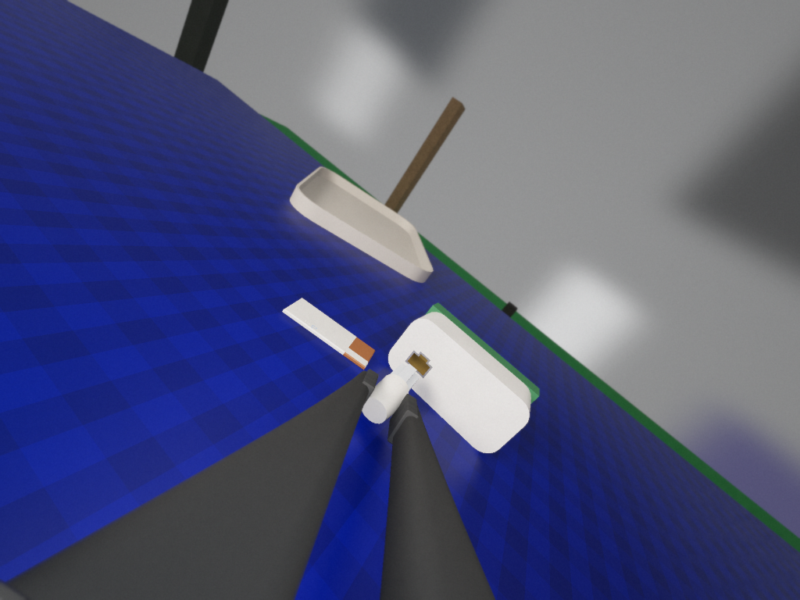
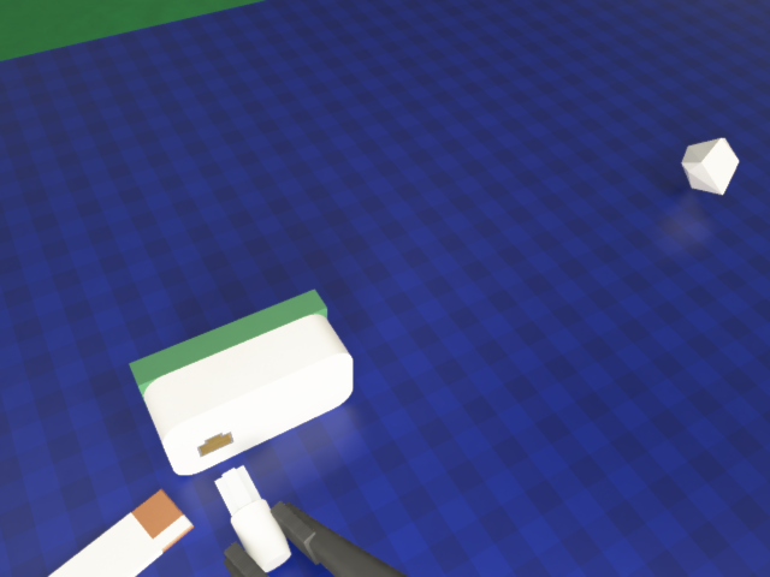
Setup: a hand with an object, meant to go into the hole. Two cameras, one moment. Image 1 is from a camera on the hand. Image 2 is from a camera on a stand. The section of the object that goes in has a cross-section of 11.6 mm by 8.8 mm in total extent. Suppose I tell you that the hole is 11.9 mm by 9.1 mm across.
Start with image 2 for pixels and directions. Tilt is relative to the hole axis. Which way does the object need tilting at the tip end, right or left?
Right

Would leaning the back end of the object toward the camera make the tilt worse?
No
